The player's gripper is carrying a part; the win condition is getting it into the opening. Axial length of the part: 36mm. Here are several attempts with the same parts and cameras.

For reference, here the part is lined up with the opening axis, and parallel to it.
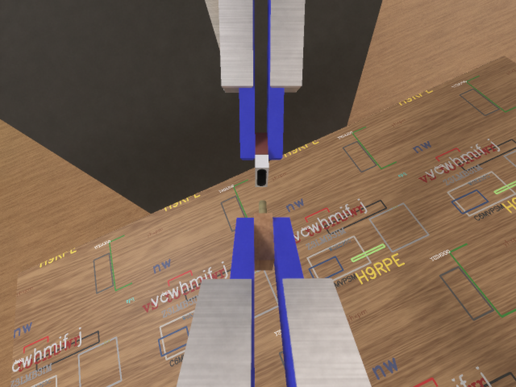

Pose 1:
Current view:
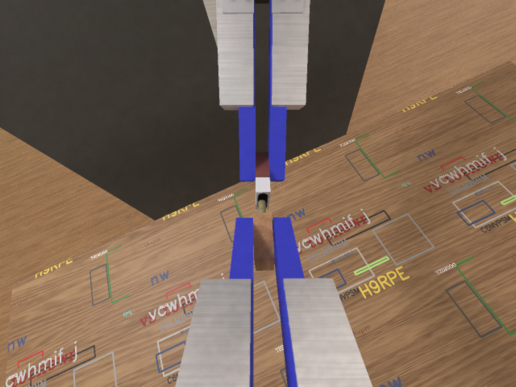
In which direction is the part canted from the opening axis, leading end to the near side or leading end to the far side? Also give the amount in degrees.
1.9 deg to the far side

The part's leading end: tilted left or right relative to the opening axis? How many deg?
1.0 deg left

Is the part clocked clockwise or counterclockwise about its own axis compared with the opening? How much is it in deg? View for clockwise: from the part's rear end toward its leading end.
2.7 deg counterclockwise

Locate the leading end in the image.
(262, 207)

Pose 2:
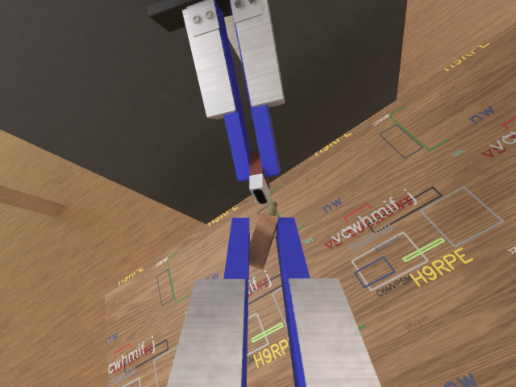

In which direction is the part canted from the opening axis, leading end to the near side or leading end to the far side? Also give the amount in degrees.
5.0 deg to the near side

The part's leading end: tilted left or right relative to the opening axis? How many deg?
19.4 deg right

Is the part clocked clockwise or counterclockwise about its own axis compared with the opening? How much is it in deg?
15.8 deg clockwise

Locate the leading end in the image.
(273, 207)

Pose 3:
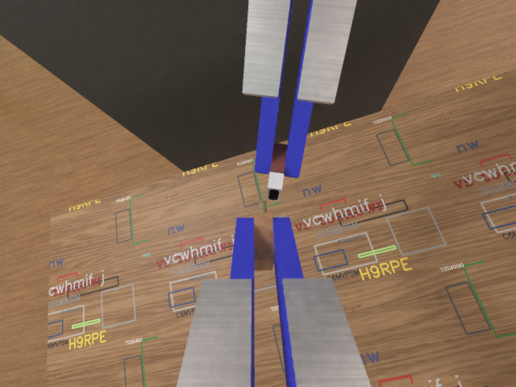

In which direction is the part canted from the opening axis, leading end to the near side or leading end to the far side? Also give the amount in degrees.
11.4 deg to the far side

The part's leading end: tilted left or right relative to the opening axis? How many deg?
9.0 deg left

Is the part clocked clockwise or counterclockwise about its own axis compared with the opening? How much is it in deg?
0.0 deg

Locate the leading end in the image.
(262, 207)

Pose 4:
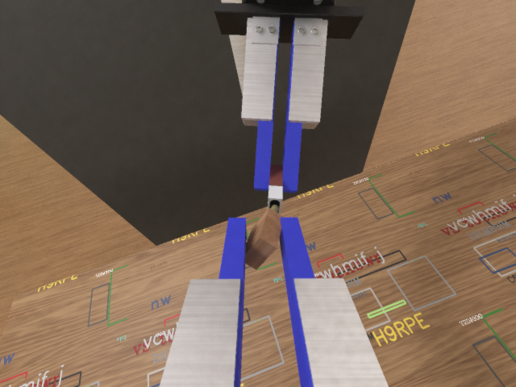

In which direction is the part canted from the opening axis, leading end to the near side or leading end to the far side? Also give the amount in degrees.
16.7 deg to the far side

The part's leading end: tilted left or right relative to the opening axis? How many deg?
7.8 deg right

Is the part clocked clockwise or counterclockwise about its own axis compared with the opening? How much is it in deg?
27.2 deg clockwise

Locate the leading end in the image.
(269, 214)

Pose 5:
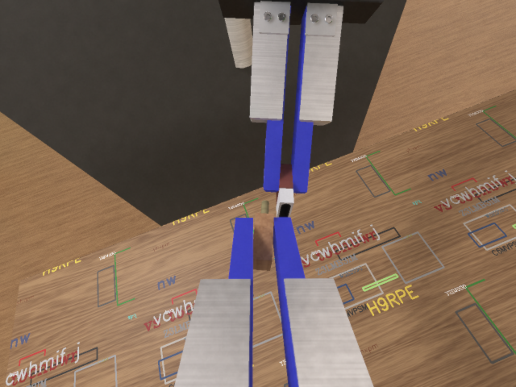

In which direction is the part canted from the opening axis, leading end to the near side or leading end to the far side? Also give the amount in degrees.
2.1 deg to the near side

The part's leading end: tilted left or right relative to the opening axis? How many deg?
1.9 deg right

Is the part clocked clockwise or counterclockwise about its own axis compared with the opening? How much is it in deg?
1.1 deg counterclockwise

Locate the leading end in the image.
(265, 207)

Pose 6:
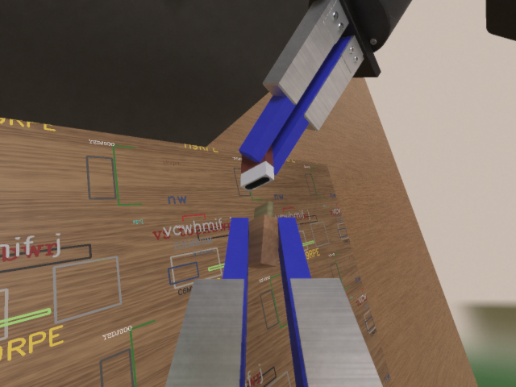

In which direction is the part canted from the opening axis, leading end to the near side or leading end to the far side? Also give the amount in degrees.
7.0 deg to the near side

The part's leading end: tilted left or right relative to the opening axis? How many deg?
5.9 deg right

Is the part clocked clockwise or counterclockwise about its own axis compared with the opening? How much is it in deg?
18.9 deg counterclockwise

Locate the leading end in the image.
(263, 205)

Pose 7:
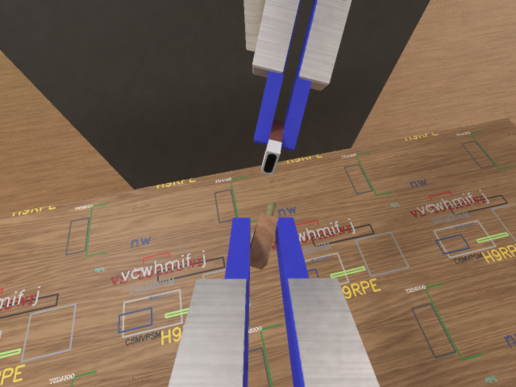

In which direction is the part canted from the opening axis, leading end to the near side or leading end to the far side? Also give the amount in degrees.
8.6 deg to the near side

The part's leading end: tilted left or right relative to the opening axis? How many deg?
6.2 deg right

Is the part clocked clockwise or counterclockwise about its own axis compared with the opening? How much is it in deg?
0.9 deg counterclockwise

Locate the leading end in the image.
(270, 206)
